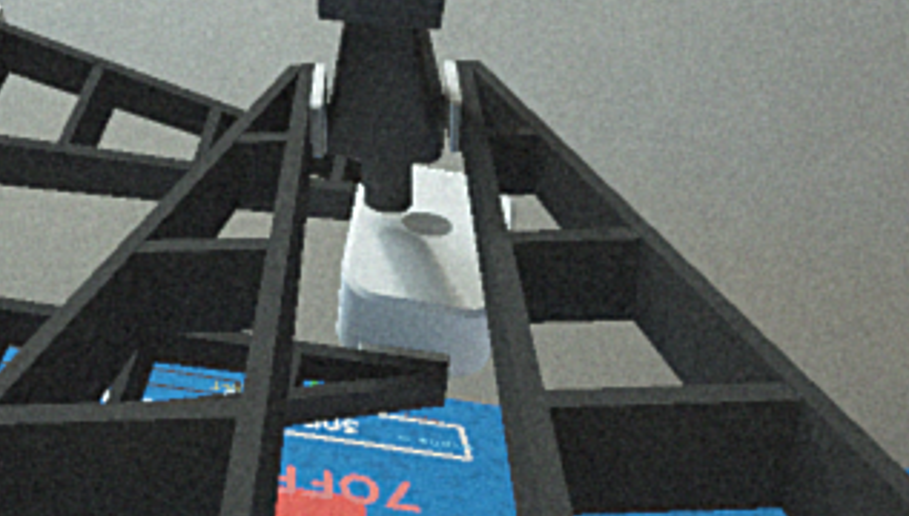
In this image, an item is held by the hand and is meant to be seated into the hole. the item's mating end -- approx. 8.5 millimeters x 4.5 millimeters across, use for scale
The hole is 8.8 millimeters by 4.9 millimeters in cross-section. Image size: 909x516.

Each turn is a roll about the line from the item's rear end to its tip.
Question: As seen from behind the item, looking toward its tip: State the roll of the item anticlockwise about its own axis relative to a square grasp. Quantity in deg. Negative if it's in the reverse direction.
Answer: -9
